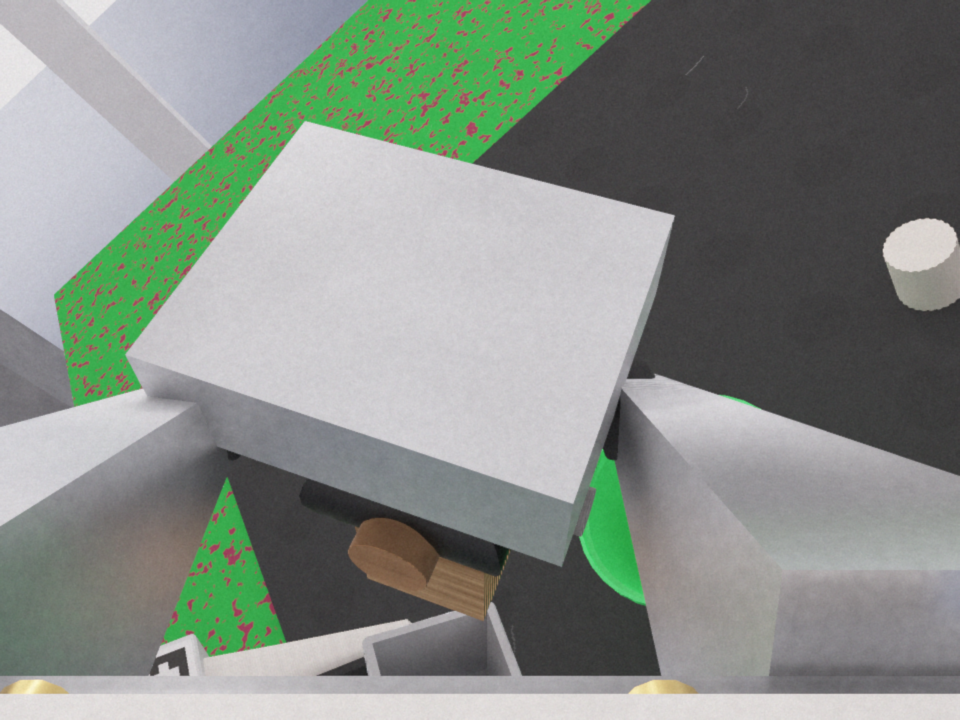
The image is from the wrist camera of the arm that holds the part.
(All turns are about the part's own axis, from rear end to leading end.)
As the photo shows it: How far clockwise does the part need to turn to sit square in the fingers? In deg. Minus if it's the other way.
-21
